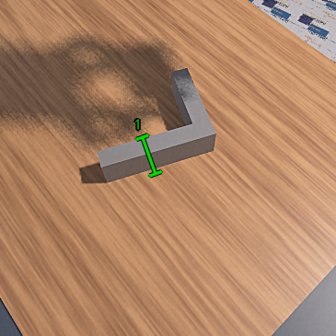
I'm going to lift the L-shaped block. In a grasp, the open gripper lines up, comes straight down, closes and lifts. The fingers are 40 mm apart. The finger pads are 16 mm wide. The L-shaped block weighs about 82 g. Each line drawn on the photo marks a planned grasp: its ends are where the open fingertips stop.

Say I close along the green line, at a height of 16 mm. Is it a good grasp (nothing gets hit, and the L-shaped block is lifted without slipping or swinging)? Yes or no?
Yes
